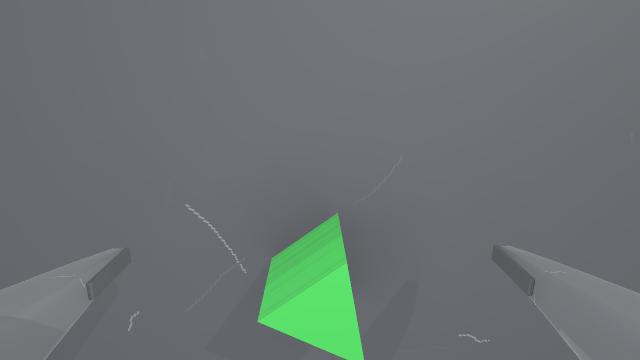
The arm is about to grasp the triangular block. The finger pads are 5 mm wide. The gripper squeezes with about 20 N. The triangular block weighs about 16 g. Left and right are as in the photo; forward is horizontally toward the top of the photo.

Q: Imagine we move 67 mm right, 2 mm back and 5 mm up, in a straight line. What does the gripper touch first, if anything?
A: The triangular block

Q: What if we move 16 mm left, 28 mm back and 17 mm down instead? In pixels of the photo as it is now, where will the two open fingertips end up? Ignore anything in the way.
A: (118, 301) and (416, 298)

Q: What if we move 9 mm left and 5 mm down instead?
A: (109, 247) and (456, 244)
